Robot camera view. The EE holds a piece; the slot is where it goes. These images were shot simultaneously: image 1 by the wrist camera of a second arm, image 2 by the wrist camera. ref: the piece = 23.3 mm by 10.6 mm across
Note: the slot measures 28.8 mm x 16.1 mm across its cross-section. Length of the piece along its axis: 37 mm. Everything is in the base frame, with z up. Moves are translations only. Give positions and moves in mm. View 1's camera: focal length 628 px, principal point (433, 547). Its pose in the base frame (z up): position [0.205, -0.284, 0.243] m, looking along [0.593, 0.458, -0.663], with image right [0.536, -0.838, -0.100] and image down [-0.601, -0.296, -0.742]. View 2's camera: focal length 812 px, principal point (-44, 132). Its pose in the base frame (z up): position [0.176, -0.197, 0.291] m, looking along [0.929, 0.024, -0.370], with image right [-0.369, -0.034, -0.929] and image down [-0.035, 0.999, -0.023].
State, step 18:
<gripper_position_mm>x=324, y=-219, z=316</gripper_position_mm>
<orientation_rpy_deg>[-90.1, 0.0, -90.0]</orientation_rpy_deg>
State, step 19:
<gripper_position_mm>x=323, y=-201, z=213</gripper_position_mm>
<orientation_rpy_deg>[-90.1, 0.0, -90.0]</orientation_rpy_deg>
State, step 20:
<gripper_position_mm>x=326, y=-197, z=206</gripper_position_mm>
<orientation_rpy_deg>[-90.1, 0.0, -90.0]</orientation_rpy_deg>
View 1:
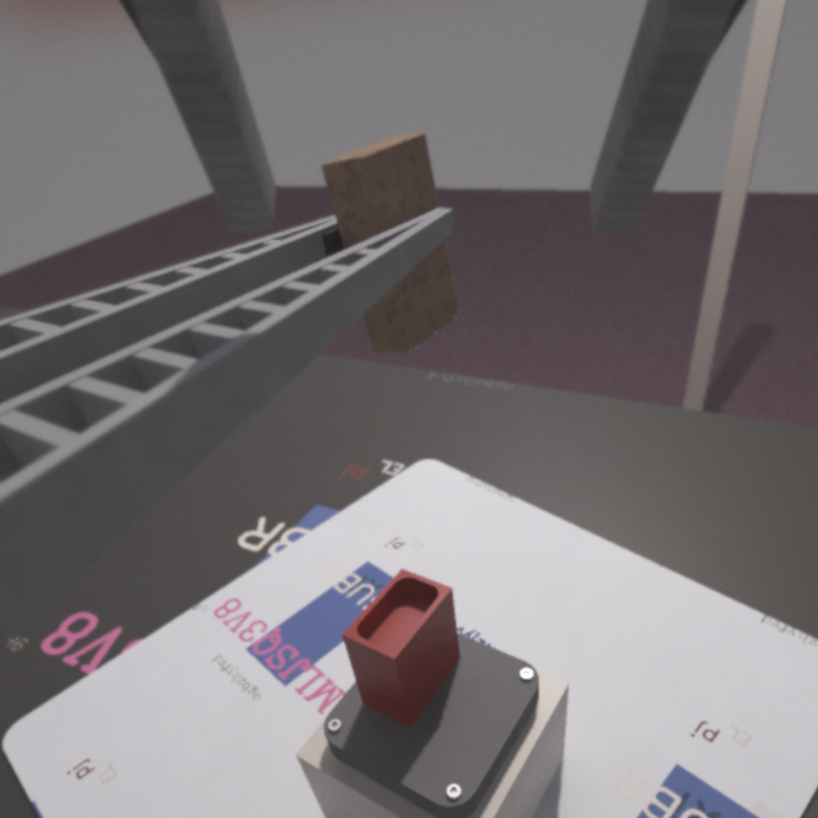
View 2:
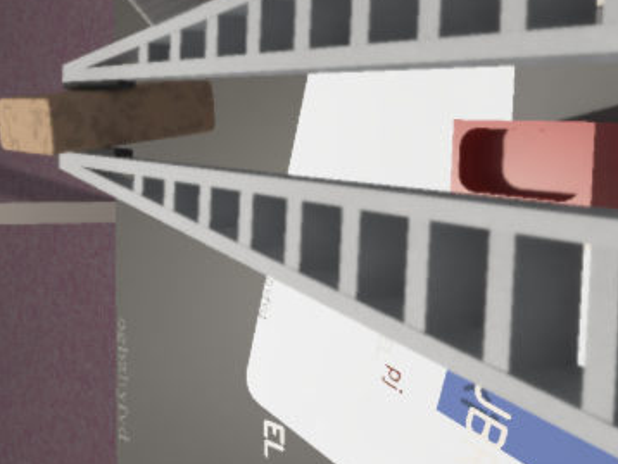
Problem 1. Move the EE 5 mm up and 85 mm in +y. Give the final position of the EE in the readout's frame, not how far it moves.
x=326, y=-112, z=211

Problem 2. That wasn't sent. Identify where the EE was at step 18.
x=324, y=-219, z=316

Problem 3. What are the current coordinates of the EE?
x=326, y=-197, z=206
